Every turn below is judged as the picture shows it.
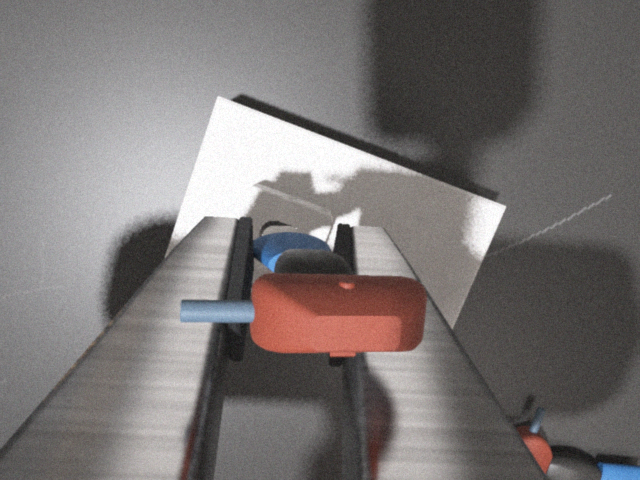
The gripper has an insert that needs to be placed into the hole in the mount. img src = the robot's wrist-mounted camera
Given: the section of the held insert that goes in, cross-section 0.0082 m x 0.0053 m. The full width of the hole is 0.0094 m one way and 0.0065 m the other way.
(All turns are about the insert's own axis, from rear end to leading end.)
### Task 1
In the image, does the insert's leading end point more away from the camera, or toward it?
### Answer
Away
